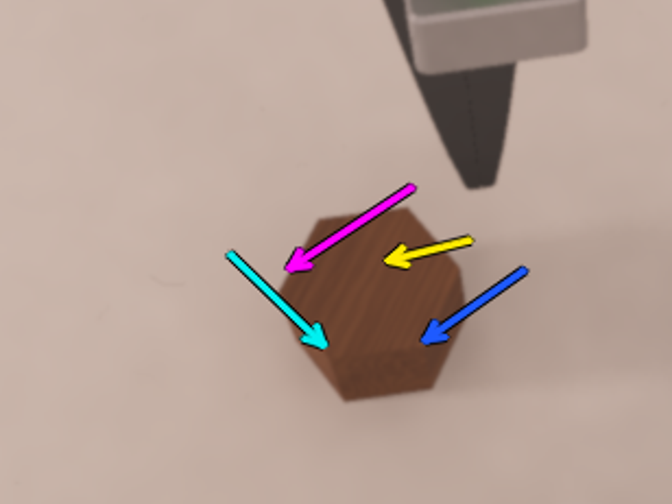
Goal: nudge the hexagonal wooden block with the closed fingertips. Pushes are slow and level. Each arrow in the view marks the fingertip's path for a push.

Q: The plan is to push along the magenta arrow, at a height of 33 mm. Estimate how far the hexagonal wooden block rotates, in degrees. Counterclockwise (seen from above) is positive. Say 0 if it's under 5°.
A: 23
